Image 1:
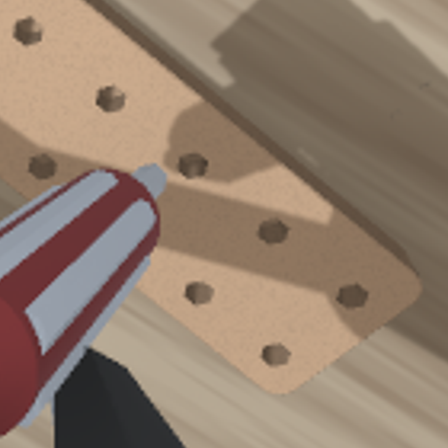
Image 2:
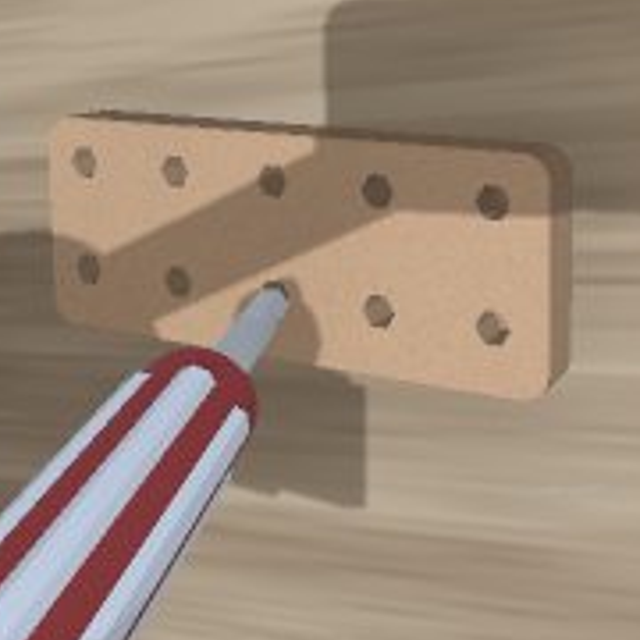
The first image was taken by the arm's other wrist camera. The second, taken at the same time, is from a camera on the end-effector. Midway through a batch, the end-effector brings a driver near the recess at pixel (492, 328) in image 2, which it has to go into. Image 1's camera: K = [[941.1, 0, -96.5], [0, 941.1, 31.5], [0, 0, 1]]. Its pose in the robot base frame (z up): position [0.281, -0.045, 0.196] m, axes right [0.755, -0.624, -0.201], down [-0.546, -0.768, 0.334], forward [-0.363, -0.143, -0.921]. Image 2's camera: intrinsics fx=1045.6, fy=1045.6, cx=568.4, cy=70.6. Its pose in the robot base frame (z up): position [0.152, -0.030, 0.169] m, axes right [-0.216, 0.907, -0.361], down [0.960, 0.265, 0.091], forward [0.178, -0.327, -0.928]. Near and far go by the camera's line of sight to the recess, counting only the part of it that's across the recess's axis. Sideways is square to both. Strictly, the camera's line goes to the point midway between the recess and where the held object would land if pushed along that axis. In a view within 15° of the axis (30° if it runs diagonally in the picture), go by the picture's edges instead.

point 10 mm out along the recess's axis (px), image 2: (466,348)
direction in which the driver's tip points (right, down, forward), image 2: [0.00, -0.16, 0.99]
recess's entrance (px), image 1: (28,31)
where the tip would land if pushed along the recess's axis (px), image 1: (150,150)
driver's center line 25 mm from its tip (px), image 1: (124,204)
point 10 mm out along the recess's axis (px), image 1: (24,48)
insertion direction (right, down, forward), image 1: [0.20, -0.33, 0.92]
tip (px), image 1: (152,177)
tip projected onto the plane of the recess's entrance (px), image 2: (313,284)
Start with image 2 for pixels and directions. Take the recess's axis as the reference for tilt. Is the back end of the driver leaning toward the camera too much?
Yes
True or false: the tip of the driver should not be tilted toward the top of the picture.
True
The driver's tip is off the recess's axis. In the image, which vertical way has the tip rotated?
Up
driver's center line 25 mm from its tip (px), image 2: (224,367)
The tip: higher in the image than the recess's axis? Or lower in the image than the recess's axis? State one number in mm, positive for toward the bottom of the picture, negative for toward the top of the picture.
-22.6
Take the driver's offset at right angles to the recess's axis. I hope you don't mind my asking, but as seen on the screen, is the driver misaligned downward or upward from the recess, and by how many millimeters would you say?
Upward, 22.6 mm
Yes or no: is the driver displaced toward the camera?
No
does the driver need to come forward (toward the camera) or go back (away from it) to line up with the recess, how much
forward, 28.6 mm
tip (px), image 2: (271,304)
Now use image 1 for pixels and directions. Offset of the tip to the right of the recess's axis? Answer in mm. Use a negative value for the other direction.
26.2
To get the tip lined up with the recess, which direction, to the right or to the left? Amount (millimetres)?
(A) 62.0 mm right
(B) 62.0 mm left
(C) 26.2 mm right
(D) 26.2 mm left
D
